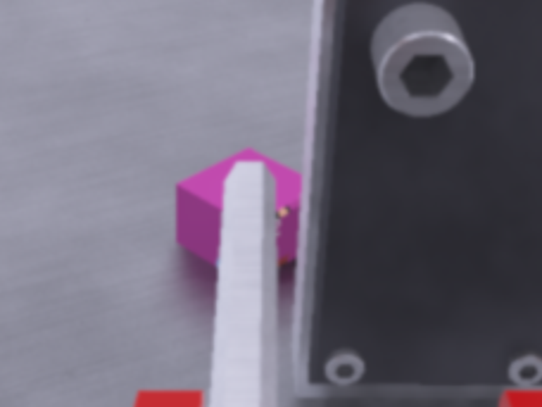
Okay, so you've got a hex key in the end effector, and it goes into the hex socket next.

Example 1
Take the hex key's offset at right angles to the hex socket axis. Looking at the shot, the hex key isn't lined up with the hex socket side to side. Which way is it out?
Left

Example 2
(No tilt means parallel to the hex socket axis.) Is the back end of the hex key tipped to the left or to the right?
left

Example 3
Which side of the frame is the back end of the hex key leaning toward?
Left

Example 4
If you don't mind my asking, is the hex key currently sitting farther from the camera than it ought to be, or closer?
farther

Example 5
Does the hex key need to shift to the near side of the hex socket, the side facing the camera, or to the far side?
near
